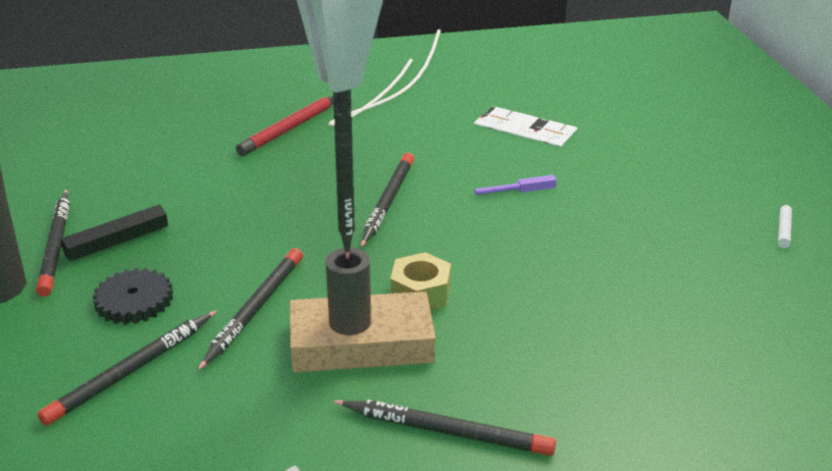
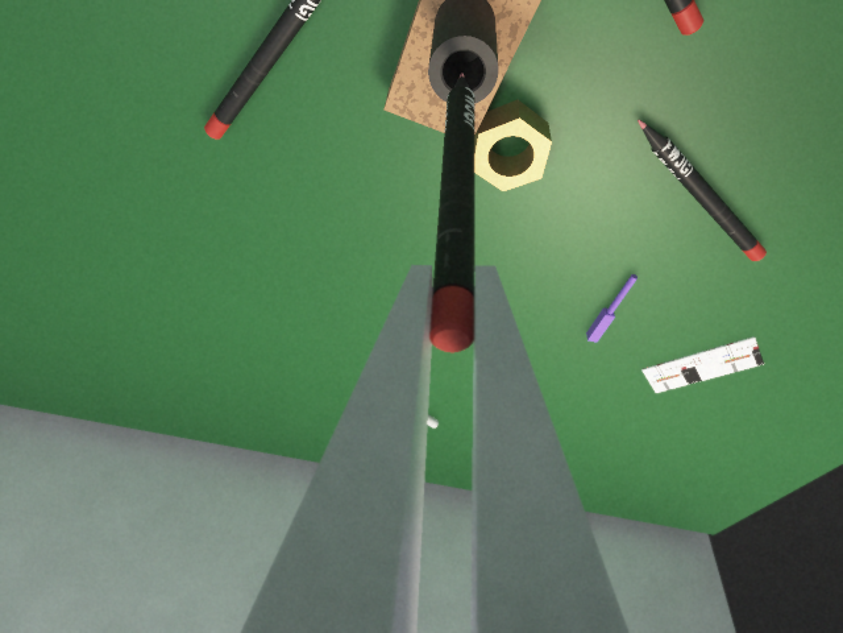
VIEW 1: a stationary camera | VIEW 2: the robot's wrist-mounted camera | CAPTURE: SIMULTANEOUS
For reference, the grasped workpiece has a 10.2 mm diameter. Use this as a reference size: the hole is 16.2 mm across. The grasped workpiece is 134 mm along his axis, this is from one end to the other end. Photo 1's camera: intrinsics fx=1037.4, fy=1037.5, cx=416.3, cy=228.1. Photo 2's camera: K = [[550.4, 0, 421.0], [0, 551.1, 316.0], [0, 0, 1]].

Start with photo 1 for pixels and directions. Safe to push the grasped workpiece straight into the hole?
Yes. It's lined up and straight, so push it straight in.
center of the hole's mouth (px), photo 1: (347, 260)
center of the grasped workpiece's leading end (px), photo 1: (347, 257)
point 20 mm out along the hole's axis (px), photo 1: (346, 233)
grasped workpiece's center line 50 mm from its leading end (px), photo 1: (345, 188)
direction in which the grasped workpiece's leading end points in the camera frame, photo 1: [-0.01, 0.83, 0.55]
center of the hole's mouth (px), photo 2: (463, 72)
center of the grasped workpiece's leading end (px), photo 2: (462, 74)
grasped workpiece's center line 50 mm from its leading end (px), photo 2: (459, 143)
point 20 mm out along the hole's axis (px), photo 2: (462, 96)
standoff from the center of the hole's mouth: 2.0 mm
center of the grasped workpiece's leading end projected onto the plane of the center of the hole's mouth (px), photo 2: (462, 72)
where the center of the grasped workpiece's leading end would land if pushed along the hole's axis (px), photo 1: (347, 260)
